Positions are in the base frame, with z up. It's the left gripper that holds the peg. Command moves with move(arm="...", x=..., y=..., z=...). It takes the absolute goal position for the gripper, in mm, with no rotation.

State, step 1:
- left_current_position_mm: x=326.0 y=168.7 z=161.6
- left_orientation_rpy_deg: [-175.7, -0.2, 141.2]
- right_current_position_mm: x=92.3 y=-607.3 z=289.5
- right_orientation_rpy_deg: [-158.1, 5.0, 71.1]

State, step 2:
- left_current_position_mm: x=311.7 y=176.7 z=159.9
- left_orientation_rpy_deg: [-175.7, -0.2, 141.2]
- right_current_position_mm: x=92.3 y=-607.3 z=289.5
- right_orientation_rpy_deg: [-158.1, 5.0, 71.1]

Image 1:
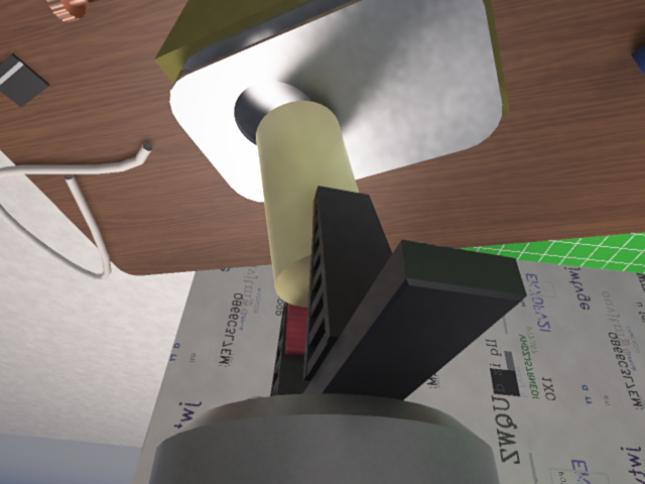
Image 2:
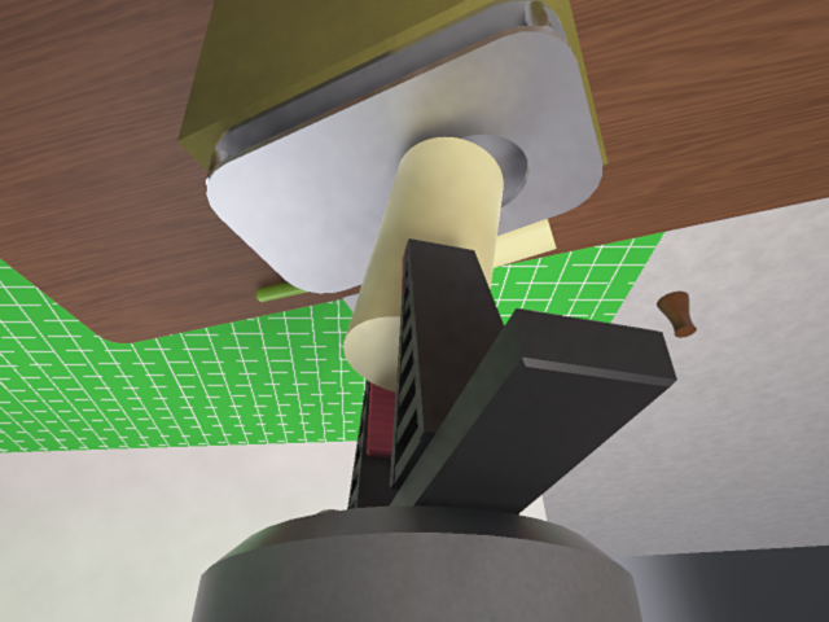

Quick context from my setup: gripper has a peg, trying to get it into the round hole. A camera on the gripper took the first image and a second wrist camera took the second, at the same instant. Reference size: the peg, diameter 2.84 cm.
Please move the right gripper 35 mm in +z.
move(arm="right", x=92.3, y=-607.3, z=324.5)
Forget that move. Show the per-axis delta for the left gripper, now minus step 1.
x=-14.3 y=8.0 z=-1.7
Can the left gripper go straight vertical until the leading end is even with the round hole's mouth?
move(arm="left", x=311.7, y=176.7, z=155.1)
